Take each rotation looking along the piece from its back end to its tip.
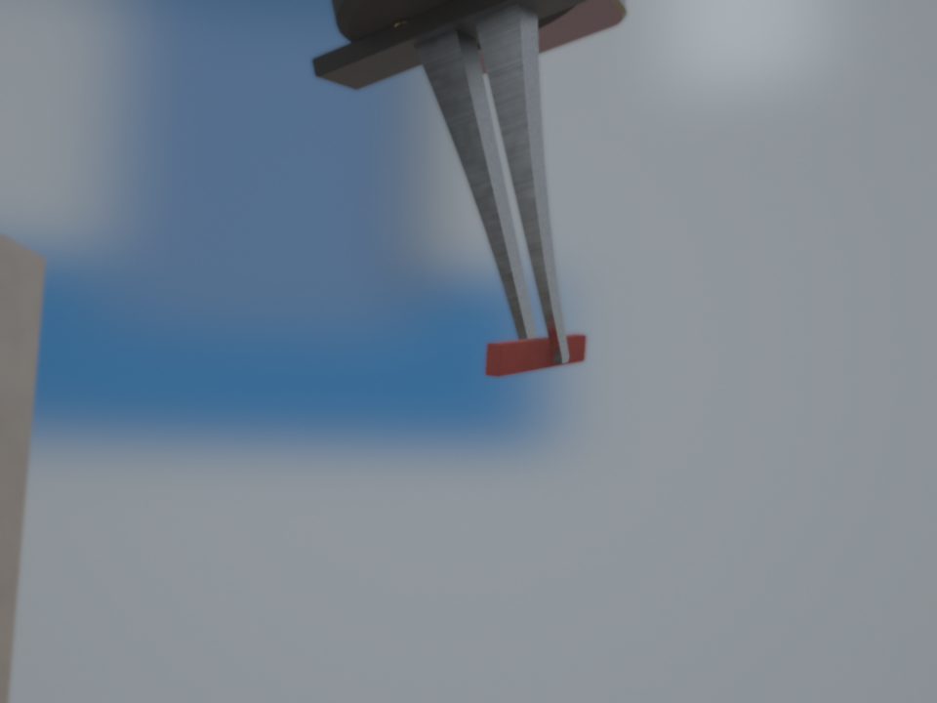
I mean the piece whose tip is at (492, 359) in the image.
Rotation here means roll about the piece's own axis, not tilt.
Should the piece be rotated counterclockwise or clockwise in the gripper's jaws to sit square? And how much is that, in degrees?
clockwise, 17°
